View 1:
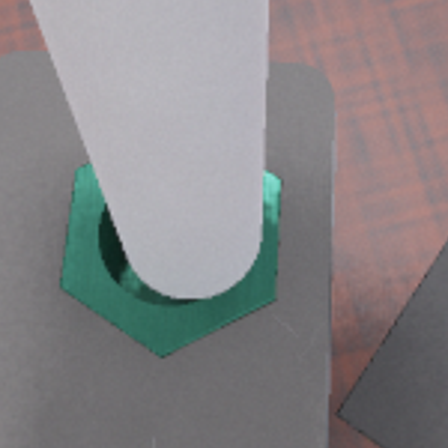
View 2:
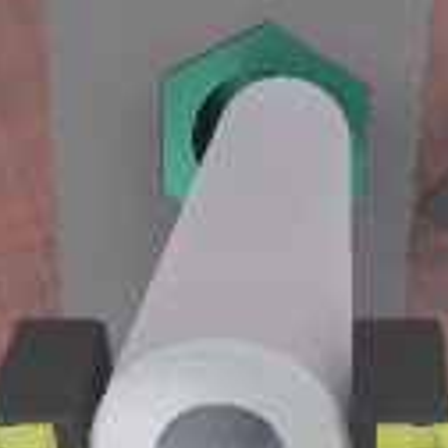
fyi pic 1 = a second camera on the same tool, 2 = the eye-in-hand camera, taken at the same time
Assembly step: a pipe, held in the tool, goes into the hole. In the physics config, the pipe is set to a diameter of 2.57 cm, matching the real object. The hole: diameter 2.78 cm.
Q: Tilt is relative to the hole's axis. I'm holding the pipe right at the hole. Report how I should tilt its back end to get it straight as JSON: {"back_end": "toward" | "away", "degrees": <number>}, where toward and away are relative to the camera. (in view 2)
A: {"back_end": "away", "degrees": 3}

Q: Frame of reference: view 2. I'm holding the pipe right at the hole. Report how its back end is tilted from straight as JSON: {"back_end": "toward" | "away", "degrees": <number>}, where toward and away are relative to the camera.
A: {"back_end": "toward", "degrees": 3}

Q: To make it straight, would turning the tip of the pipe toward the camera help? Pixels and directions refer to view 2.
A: Yes

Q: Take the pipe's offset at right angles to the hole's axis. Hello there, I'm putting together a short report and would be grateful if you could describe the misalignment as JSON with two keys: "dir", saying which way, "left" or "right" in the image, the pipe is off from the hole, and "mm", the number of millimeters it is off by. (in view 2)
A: {"dir": "right", "mm": 4}
